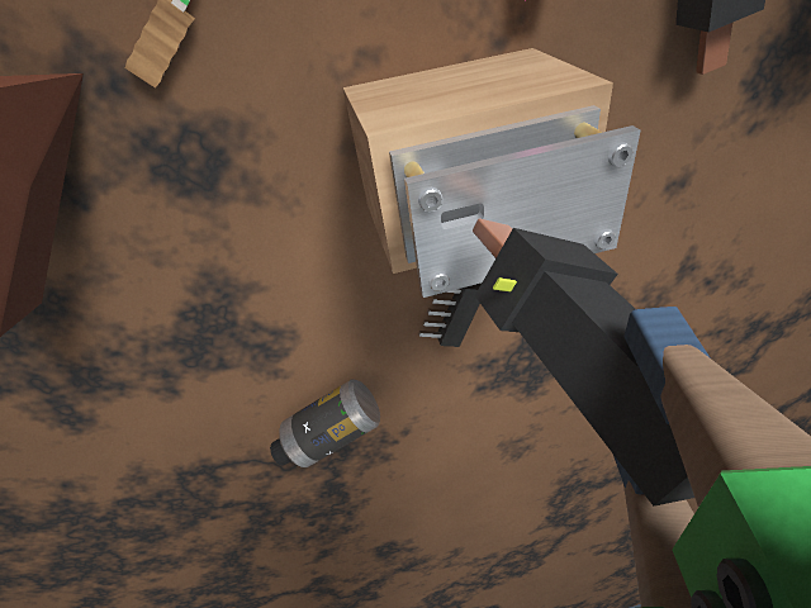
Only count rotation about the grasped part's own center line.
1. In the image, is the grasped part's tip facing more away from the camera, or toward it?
Away
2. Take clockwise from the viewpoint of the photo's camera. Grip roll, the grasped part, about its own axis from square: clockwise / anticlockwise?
Clockwise
